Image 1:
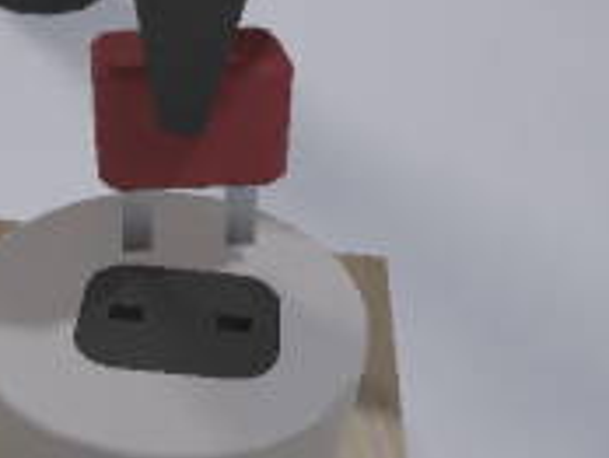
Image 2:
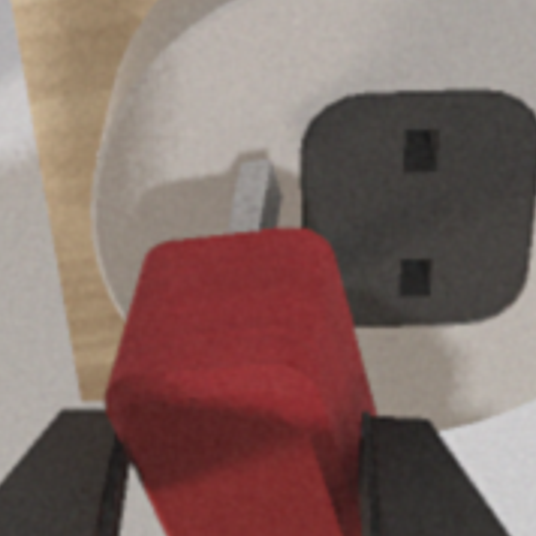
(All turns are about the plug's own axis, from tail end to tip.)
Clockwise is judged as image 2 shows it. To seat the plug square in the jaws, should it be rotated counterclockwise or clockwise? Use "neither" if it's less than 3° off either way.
Clockwise
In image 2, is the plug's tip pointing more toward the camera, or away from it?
Away
